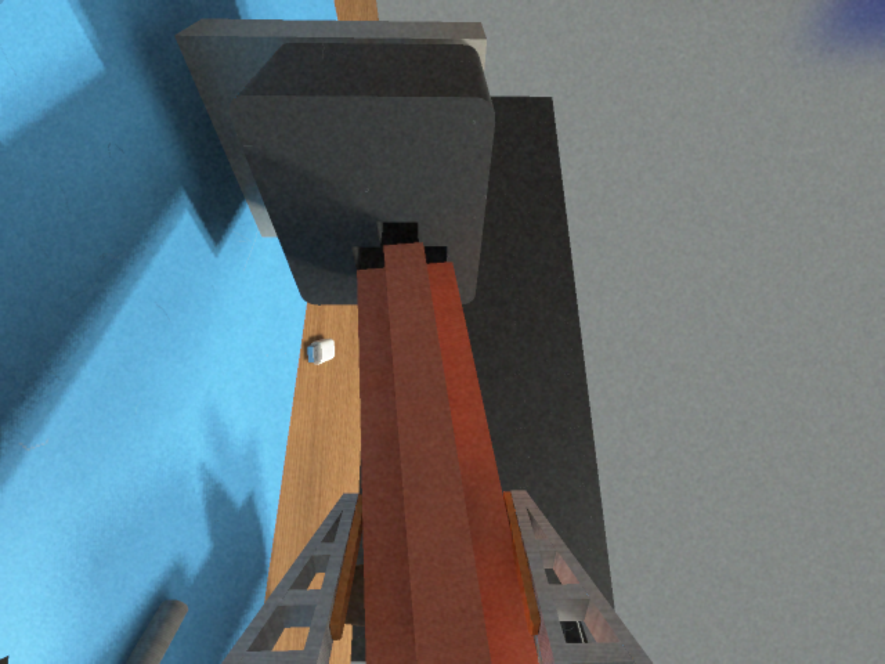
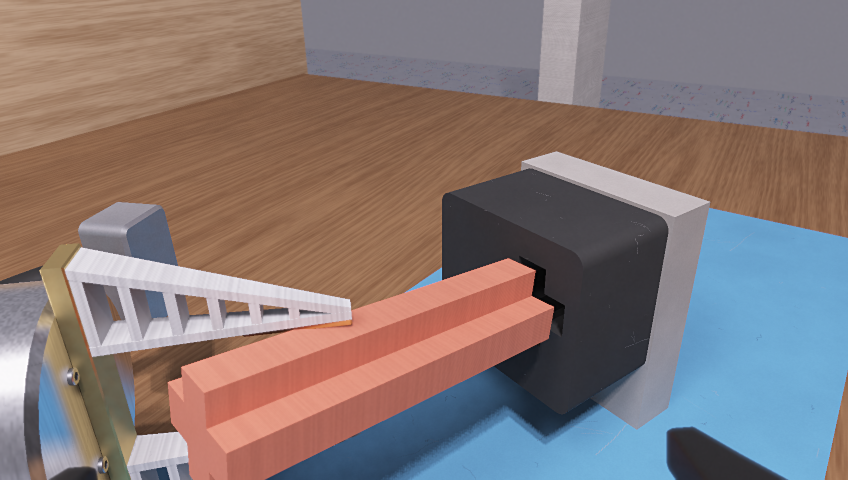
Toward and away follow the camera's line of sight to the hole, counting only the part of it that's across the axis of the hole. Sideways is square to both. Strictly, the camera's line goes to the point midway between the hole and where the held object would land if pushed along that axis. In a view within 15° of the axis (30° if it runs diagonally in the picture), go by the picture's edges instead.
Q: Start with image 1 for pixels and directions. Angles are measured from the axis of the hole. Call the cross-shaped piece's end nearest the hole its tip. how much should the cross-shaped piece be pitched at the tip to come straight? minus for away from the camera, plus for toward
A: -5°
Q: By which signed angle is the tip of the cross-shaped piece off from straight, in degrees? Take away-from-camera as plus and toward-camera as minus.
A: -5°
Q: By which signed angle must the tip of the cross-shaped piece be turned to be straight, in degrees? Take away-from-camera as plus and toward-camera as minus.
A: +5°
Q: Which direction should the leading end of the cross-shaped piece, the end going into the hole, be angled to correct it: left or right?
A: right
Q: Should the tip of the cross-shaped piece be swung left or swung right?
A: It should be swung right.
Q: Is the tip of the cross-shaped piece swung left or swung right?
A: It's swung left.
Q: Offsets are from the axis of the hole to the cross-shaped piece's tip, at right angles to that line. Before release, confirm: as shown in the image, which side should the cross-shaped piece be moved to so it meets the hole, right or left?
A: Left
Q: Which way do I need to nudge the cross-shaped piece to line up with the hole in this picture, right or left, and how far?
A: Left, 2.7 mm
